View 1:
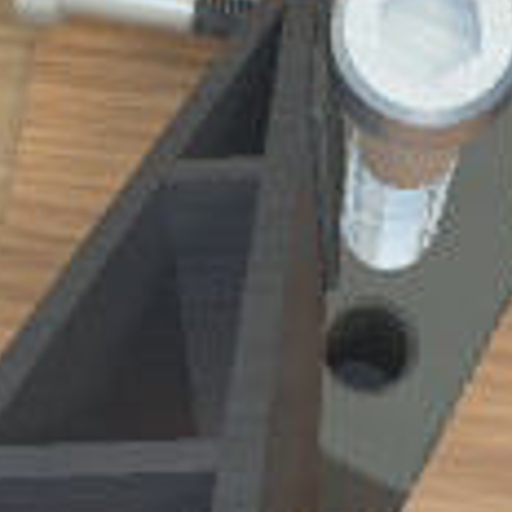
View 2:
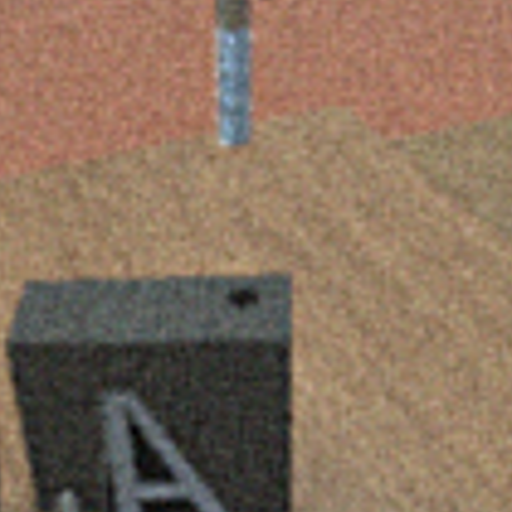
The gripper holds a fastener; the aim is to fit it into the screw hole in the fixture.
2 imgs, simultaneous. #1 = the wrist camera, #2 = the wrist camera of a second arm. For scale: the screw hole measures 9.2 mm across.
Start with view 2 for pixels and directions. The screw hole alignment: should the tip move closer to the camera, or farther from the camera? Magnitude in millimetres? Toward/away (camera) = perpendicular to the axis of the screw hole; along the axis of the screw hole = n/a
Farther, 1 mm
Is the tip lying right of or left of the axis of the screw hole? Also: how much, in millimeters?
Left, 1 mm
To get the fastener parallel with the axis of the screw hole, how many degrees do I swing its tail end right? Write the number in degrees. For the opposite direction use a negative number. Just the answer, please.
-1
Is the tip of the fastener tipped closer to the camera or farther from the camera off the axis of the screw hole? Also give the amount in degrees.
0 degrees
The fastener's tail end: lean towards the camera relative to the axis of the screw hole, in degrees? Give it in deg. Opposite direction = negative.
0
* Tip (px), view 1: (387, 226)
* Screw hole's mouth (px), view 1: (366, 346)
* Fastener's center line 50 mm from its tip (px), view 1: (429, 33)
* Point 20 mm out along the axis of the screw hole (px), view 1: (375, 303)
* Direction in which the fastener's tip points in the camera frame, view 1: [-0.09, 0.34, 0.94]
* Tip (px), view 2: (235, 140)
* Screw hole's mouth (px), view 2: (244, 296)
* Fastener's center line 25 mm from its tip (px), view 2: (233, 32)
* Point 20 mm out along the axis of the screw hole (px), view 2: (242, 227)
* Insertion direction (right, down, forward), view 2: [0.12, 0.77, 0.62]
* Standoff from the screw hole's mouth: 43 mm
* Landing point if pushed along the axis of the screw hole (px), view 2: (239, 297)
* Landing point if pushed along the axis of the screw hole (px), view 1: (366, 333)
